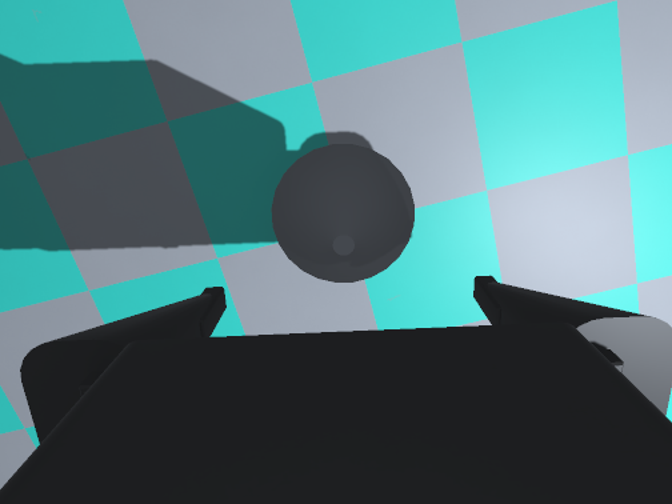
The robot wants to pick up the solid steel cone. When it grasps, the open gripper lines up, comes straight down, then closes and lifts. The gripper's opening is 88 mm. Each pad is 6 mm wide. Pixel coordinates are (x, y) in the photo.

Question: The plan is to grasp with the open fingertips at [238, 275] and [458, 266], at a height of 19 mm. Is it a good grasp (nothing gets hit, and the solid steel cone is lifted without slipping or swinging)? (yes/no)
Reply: no
